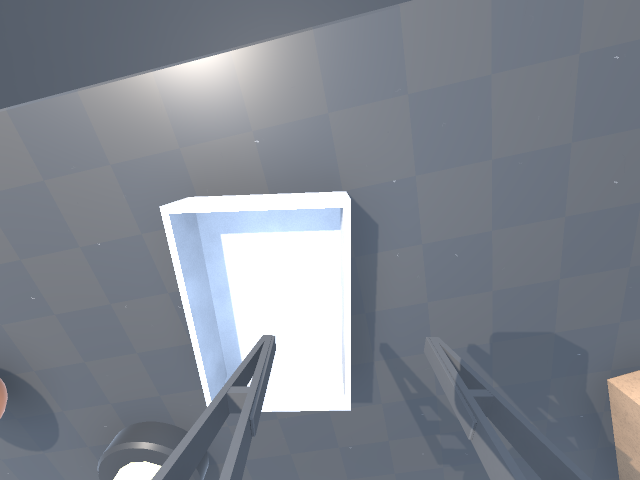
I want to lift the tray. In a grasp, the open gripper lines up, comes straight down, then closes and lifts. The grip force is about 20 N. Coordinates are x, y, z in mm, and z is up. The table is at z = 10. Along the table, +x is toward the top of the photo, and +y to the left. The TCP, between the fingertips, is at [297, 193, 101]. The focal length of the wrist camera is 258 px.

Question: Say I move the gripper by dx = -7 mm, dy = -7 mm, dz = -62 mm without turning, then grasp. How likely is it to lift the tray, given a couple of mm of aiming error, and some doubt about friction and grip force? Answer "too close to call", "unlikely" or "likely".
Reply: too close to call
